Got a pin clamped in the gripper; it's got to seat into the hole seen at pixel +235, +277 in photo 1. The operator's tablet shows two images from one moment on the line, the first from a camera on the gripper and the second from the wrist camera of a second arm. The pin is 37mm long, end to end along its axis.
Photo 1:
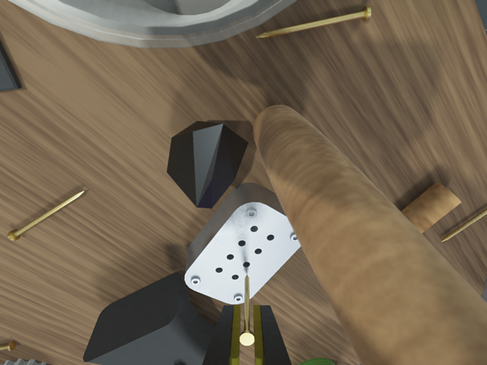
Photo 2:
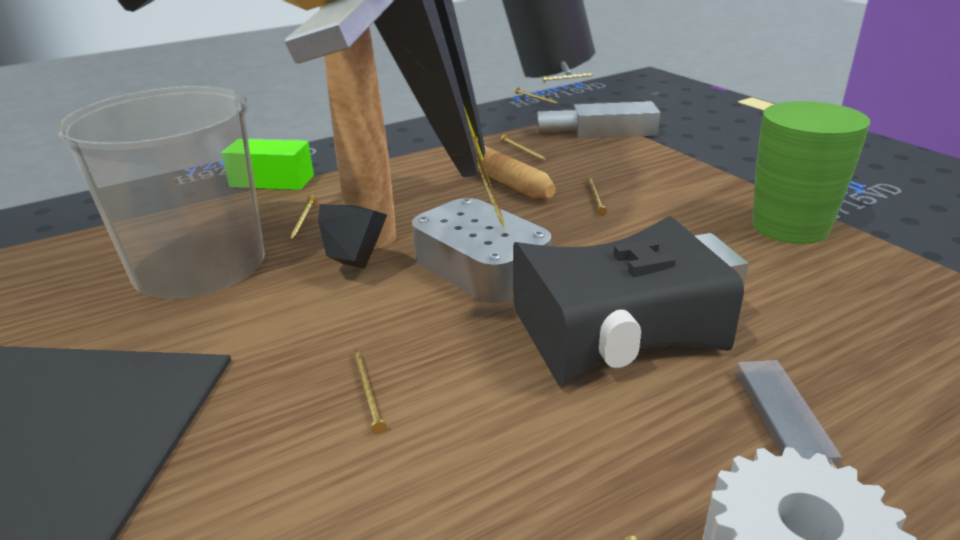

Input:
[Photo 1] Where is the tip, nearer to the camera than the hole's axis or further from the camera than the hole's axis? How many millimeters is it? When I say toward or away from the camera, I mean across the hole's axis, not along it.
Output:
Nearer, 1 mm

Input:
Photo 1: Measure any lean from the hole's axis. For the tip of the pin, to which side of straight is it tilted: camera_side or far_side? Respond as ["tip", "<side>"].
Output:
["tip", "far_side"]

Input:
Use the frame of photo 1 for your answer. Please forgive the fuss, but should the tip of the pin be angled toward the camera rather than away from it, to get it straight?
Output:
Yes

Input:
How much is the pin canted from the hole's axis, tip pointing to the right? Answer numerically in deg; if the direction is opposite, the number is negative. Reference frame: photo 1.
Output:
5
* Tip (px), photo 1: [247, 274]
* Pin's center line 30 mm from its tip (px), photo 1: [247, 323]
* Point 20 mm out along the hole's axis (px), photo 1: [239, 319]
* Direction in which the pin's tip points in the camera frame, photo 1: [0.00, -0.21, 0.98]
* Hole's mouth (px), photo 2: [504, 235]
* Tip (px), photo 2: [504, 228]
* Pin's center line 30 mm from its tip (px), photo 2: [477, 156]
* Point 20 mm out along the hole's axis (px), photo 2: [503, 183]
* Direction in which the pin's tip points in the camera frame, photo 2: [0.32, 0.78, 0.54]
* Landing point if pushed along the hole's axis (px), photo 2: [504, 228]
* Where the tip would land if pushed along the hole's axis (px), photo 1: [246, 274]

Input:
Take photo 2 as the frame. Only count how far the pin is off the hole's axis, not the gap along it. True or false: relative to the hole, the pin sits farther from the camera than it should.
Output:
True
